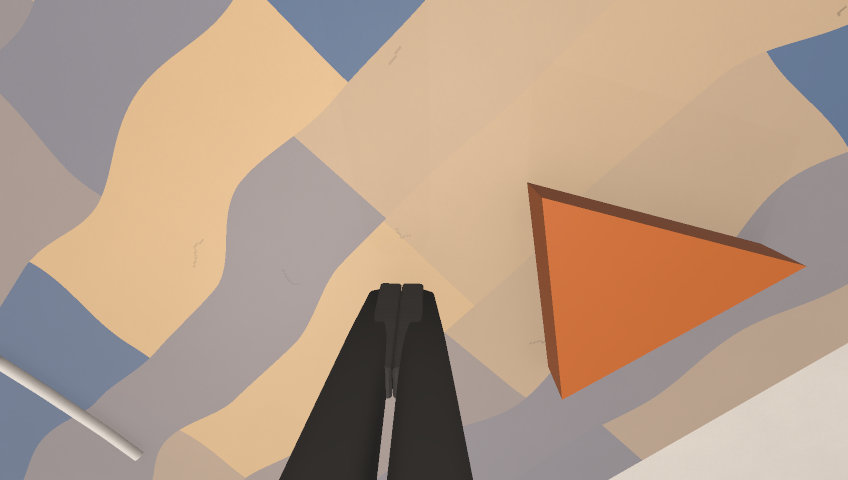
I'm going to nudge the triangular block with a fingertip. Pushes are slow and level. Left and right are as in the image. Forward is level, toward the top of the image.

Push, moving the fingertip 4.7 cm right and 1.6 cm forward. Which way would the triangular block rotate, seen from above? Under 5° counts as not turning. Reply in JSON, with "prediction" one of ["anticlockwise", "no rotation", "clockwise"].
{"prediction": "clockwise"}

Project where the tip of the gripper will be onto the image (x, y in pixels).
(596, 239)

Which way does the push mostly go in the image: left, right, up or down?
right

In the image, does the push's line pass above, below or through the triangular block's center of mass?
Above it
